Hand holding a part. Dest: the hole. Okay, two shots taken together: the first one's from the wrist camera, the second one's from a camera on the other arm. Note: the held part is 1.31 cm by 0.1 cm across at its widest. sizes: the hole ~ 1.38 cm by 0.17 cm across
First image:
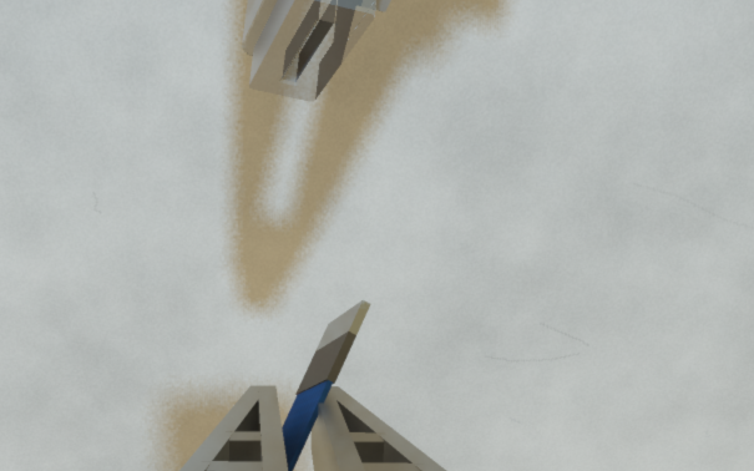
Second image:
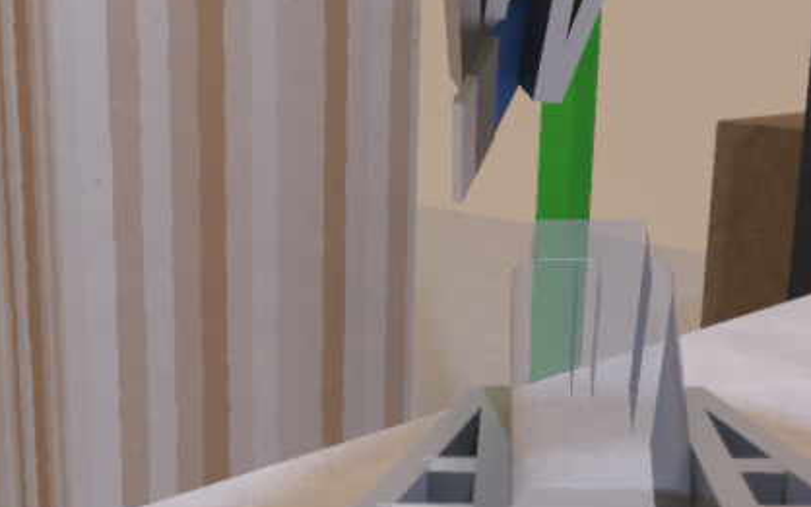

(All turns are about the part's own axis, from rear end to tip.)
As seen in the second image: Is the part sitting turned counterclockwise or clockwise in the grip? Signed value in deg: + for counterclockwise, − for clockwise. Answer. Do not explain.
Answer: 13

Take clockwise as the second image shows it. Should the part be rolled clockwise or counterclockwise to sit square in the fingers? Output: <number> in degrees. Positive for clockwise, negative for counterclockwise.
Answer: 13

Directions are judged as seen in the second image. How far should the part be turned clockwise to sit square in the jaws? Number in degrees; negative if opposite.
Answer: 13
